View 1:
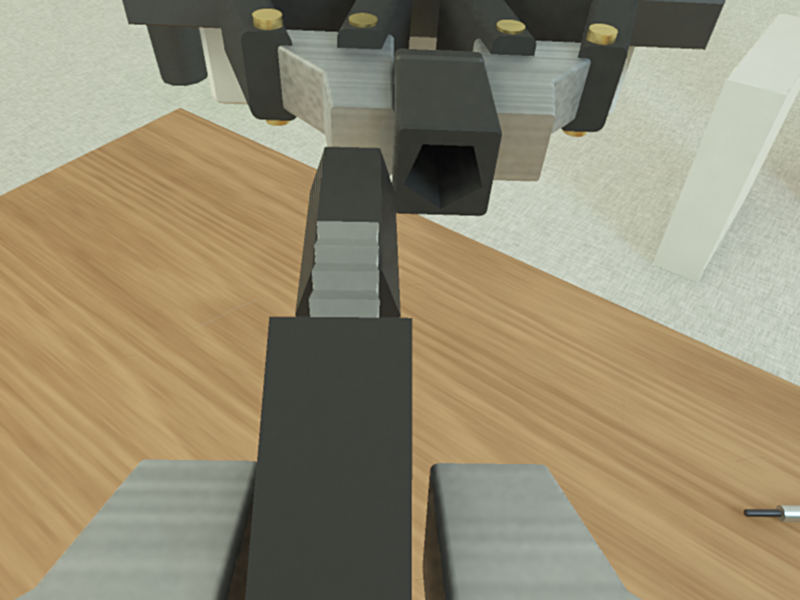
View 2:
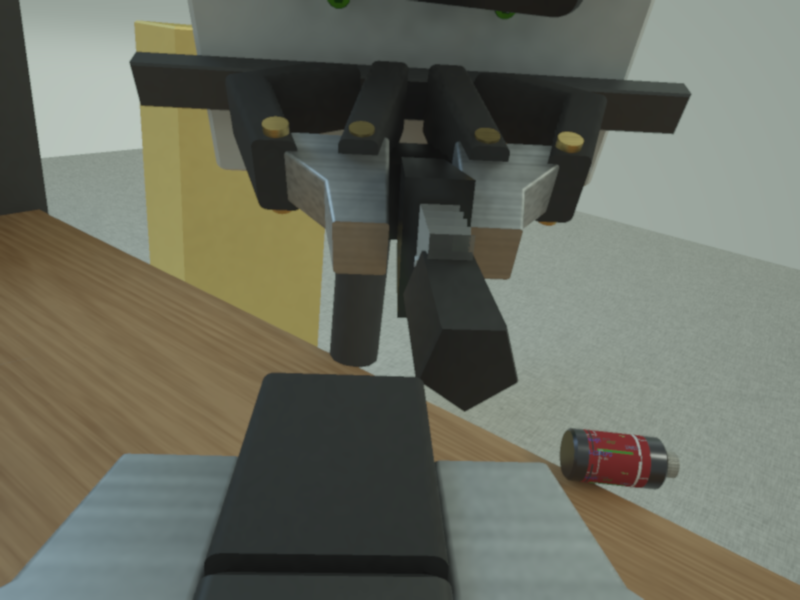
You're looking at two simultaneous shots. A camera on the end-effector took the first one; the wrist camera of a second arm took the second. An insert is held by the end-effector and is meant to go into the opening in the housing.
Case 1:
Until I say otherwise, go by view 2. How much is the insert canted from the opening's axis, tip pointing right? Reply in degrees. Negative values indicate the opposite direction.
1.0
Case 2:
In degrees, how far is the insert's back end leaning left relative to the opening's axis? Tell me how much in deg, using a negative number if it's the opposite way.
1.0
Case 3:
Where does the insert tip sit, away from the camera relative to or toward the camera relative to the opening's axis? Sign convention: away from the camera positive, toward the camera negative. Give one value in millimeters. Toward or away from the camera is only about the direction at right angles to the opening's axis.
-2.1
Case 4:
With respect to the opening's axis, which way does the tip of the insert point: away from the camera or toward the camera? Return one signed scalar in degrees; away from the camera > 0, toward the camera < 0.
0.2
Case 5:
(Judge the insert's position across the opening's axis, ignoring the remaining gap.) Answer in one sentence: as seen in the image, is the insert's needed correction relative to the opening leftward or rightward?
Its needed correction is leftward.
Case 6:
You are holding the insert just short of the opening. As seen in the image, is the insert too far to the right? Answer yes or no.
Yes
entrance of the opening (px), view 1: x=444, y=174
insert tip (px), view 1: x=352, y=177
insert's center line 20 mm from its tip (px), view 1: x=348, y=296
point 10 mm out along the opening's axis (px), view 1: x=450, y=221
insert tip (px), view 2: x=470, y=368
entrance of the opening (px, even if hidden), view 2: x=342, y=440
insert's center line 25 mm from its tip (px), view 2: x=440, y=272
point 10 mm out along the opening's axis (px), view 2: x=347, y=379
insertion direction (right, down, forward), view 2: [0.03, 0.41, -0.91]
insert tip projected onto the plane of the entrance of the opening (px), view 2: x=481, y=408
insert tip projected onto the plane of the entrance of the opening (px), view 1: x=355, y=147
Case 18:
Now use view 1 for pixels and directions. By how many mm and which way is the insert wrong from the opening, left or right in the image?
11.6 mm left
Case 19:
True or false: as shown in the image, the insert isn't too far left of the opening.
False
